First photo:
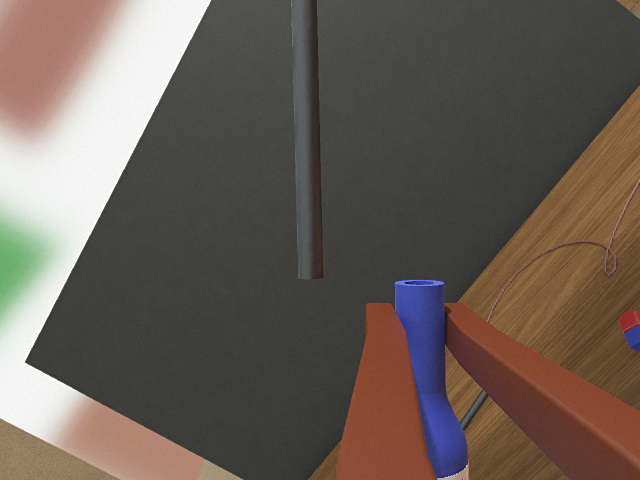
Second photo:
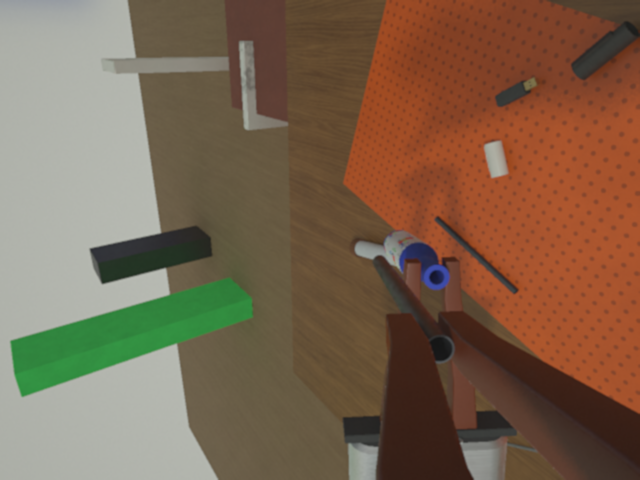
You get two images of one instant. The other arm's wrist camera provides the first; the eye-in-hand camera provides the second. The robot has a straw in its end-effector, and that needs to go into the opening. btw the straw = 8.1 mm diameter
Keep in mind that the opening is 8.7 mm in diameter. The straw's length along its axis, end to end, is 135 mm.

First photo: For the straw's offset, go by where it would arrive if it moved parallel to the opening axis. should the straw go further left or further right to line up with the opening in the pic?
further right
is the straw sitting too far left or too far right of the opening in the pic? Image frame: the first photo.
too far left
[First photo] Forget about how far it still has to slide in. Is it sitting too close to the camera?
No
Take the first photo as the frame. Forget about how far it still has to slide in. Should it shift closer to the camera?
Yes
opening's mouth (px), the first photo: (419, 282)
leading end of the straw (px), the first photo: (310, 277)
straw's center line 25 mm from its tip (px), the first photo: (308, 199)
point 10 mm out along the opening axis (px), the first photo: (418, 249)
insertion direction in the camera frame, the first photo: [0.02, 1.00, 0.03]
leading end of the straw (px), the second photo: (379, 261)
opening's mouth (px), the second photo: (436, 277)
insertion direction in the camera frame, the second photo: [0.01, -0.13, 0.99]
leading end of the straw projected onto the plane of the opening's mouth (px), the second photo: (379, 261)
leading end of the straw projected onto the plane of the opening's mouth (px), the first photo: (310, 281)
